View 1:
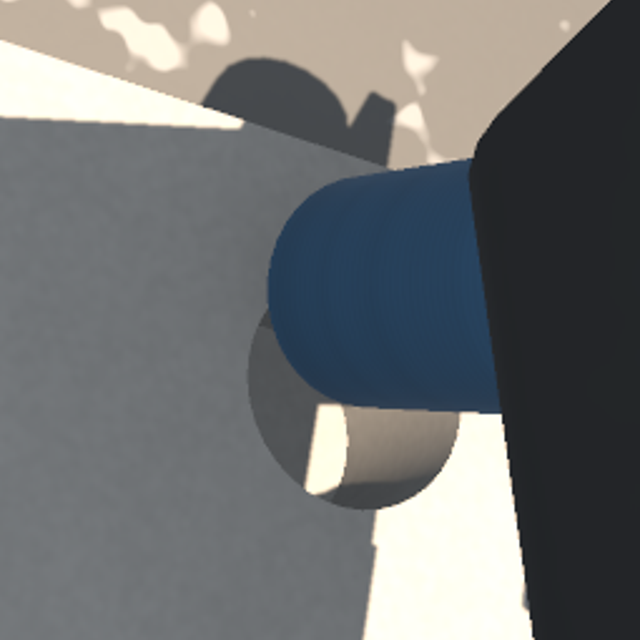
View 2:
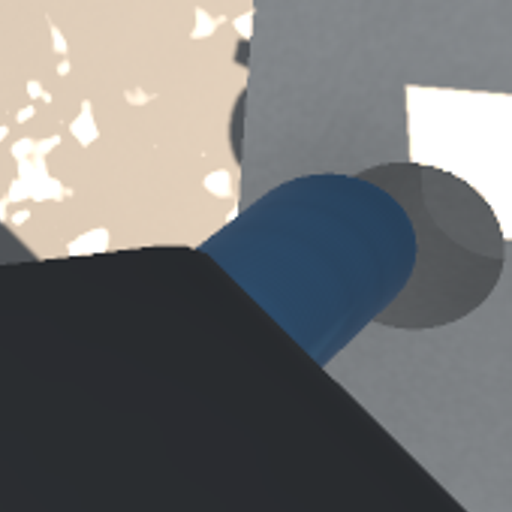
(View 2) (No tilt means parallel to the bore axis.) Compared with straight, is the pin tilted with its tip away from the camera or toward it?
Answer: It's tilted with its tip away from the camera.

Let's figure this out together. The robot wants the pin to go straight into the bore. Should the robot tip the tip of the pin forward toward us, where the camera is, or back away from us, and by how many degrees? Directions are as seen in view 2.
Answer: Forward toward us, 11 degrees.

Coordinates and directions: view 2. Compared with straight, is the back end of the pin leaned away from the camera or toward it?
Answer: Toward the camera

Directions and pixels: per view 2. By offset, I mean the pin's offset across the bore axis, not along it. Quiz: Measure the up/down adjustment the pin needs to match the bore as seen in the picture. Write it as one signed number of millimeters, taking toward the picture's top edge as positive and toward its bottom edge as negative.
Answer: -2.9 mm

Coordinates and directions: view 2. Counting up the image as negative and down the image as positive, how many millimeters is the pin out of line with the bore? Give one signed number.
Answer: -2.9 mm

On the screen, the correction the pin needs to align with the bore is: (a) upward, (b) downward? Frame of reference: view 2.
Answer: (b) downward

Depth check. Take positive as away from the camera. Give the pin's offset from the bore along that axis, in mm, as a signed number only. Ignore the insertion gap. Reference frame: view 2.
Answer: +4.0

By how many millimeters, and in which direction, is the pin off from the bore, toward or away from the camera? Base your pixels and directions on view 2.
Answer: 4.0 mm away from the camera

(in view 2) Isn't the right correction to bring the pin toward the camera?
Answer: Yes
